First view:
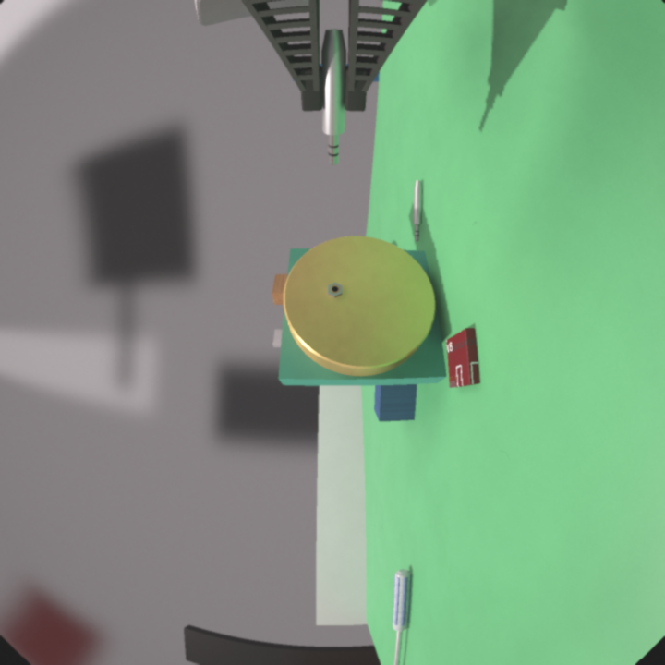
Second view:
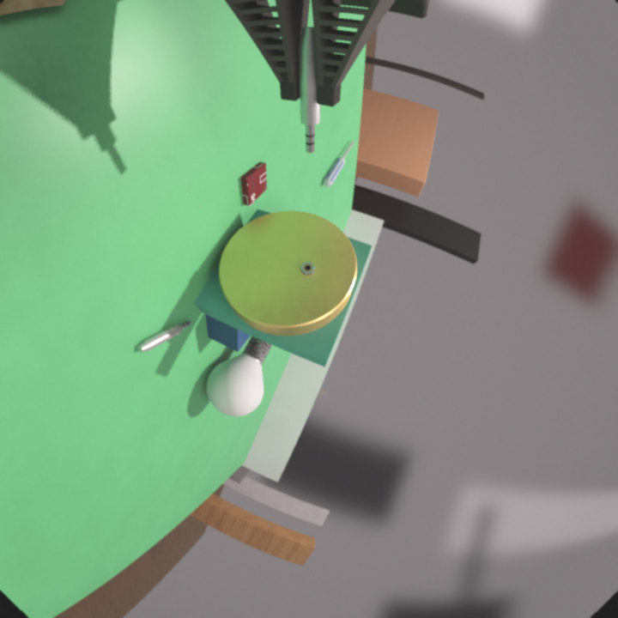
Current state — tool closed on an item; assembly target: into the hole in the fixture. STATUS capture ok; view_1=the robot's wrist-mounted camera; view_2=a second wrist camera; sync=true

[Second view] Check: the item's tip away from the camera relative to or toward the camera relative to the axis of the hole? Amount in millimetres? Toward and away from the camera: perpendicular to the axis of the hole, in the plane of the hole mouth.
Toward, 0.5 mm

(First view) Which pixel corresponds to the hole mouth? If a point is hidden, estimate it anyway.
[335, 289]

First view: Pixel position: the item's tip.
[333, 163]

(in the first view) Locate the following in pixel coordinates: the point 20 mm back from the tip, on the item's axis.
[333, 115]

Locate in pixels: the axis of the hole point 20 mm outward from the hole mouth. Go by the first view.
[335, 269]

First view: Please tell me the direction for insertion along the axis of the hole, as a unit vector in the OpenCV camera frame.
[0.00, 0.44, 0.90]

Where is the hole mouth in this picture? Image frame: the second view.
[307, 267]

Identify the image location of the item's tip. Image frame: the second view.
[310, 151]

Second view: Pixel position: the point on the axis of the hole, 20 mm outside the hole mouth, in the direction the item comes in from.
[307, 249]

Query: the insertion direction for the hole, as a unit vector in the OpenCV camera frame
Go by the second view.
[0.00, 0.44, 0.90]

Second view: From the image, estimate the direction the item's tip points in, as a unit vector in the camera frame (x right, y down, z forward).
[0.00, 0.44, 0.90]

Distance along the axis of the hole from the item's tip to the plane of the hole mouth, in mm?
87.5 mm

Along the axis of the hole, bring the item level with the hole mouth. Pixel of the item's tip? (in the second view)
[309, 268]

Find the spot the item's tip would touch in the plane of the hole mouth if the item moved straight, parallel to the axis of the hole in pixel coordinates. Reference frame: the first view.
[333, 289]
